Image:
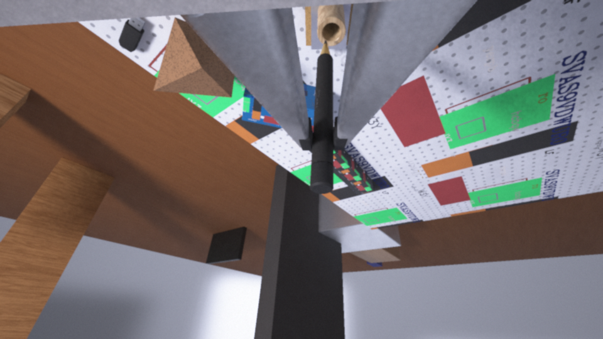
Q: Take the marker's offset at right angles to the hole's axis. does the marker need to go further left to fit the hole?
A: no

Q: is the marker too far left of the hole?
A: yes

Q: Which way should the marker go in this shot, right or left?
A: It should go right.

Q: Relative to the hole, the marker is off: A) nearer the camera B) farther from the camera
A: B

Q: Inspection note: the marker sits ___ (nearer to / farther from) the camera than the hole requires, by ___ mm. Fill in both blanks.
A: Farther from, 3.4 mm
